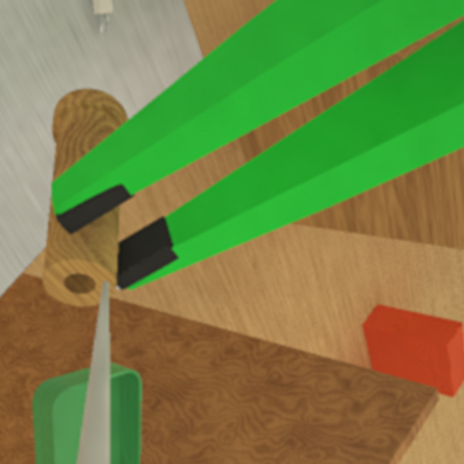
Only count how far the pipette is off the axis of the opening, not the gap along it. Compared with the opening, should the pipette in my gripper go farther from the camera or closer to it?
It should go farther from the camera.
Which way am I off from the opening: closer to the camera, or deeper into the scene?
Closer to the camera.
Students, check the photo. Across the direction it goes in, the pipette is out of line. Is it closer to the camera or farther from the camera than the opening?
Closer
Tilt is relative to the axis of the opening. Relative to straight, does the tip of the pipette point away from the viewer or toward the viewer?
toward
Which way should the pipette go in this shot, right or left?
It should go left.
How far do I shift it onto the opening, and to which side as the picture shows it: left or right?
6.5 mm to the left
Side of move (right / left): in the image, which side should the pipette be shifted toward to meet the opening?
Left
